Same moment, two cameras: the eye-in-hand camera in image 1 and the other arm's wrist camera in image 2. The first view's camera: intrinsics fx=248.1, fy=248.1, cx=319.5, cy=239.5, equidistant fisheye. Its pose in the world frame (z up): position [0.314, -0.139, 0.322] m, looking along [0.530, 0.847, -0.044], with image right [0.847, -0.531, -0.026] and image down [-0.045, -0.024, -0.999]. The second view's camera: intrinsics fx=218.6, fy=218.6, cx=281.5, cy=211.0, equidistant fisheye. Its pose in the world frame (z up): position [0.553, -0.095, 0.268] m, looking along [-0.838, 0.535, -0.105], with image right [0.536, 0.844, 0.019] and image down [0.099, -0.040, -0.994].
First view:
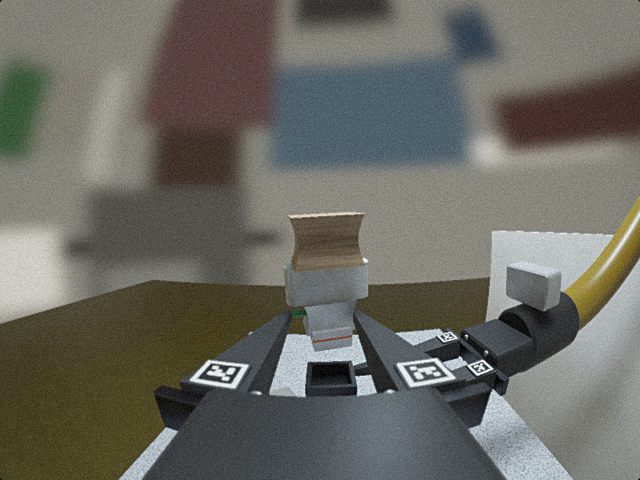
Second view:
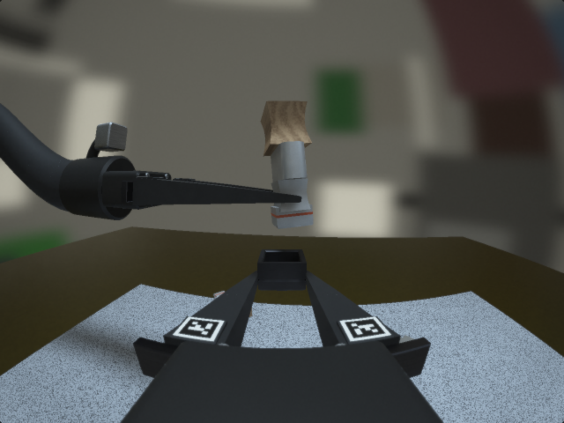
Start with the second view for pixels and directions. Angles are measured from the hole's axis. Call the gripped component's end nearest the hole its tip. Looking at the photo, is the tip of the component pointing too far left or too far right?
It's pointing too far right.

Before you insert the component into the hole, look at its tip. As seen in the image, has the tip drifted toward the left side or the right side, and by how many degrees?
The right side, 5 degrees

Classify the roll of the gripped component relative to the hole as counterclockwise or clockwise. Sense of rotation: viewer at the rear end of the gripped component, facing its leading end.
counterclockwise

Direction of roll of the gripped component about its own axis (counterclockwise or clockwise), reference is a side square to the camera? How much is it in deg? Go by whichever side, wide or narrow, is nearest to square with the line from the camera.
13° counterclockwise

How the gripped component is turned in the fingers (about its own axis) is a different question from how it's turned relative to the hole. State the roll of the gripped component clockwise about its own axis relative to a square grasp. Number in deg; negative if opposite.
-11

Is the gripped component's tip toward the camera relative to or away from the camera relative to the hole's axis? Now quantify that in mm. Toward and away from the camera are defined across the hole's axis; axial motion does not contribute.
0 mm

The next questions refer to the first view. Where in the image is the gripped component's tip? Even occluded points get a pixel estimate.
(329, 340)

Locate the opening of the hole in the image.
(330, 373)

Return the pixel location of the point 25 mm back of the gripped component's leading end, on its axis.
(328, 310)

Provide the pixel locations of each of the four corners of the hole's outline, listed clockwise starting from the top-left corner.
(312, 364), (347, 363), (351, 383), (311, 384)

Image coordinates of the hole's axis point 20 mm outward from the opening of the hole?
(330, 351)

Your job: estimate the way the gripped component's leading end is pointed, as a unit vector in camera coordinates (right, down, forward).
[0.05, 0.99, 0.15]

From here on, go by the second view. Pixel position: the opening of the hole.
(282, 255)

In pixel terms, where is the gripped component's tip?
(291, 224)

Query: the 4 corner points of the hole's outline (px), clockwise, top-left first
(265, 250), (298, 250), (300, 261), (263, 261)

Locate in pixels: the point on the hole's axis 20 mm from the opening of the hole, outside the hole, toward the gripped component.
(282, 232)

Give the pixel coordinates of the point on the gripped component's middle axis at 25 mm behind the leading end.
(289, 193)

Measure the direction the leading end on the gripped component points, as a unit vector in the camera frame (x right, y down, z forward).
[0.09, 0.99, 0.08]

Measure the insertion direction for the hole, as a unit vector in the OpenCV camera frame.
[0.00, 0.99, 0.10]

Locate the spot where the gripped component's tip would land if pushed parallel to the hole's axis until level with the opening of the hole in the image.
(291, 255)

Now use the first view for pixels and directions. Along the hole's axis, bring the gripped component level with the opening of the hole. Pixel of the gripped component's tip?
(329, 368)

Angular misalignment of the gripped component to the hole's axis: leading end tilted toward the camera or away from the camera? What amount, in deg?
5° away
